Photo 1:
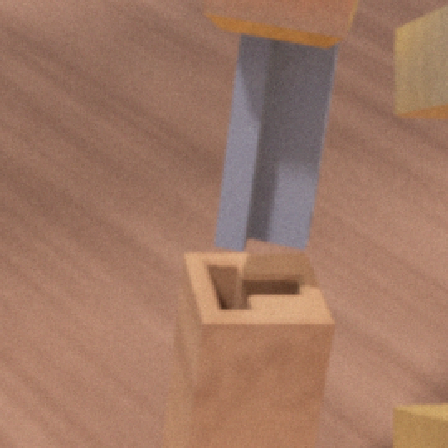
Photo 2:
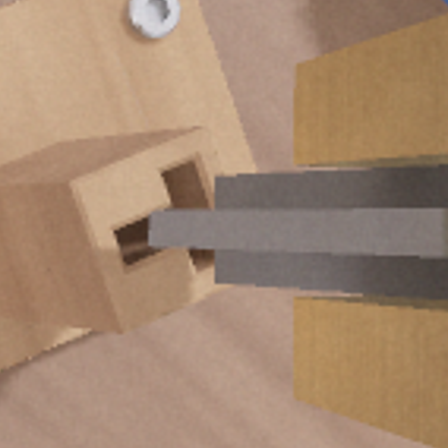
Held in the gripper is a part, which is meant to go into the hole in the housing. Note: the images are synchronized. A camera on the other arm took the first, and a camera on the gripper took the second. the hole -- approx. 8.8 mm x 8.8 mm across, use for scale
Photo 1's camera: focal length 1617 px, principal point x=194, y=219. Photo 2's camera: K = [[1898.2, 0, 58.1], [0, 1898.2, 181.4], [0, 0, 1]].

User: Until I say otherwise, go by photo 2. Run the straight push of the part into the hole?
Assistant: Not yet. Twist the part 22 deg counterclockwise, as seen from its rear end. Then slide it straight in.
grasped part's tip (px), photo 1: x=265, y=234
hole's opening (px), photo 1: x=257, y=284
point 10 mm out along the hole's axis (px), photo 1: x=270, y=197
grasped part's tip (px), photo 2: x=198, y=229
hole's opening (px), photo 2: x=168, y=228
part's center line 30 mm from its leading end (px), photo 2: x=402, y=231
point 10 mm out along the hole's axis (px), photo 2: x=223, y=229
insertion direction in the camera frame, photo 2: [-0.36, 0.02, 0.93]
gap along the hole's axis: 5.8 mm
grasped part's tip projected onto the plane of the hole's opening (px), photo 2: x=167, y=228
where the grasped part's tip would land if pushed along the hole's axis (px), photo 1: x=258, y=284
